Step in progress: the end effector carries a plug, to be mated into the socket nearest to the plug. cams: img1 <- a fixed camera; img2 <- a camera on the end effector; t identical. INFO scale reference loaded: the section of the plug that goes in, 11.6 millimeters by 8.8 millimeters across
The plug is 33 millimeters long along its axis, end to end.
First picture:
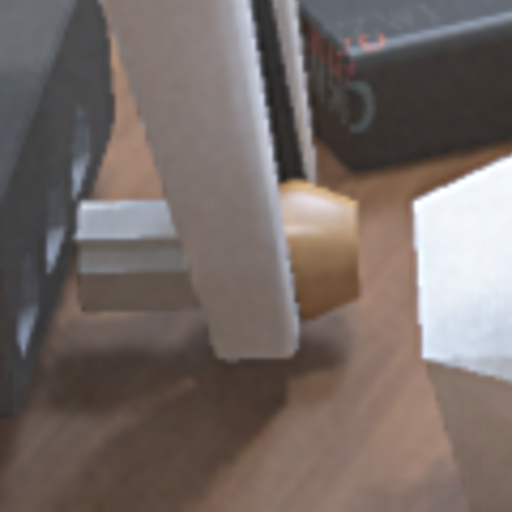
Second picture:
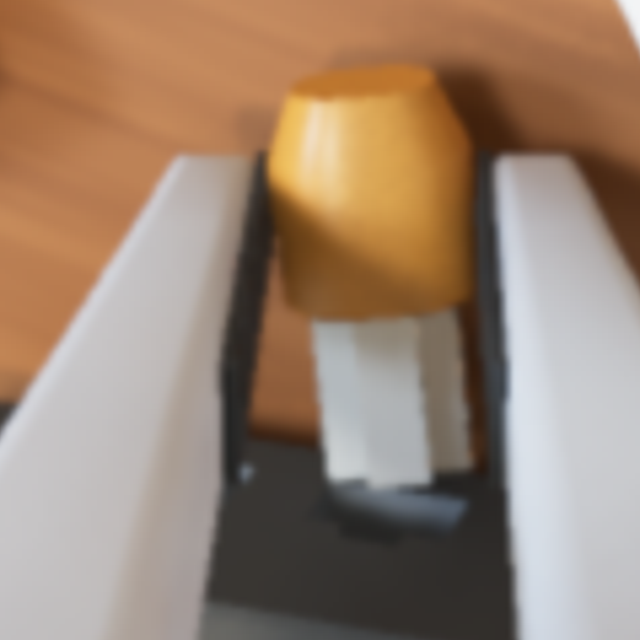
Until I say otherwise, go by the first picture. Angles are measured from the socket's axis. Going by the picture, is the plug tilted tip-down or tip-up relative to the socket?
tip-down
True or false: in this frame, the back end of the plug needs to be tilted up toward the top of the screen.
False
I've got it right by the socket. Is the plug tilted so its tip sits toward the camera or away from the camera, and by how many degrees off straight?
Tip toward the camera, 6.0°
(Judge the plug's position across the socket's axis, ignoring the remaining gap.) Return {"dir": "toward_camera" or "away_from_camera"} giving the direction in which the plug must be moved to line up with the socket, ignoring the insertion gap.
{"dir": "toward_camera"}
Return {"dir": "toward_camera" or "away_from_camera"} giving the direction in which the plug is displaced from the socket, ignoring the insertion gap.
{"dir": "away_from_camera"}
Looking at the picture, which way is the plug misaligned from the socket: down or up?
Down
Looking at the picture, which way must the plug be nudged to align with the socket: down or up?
Up
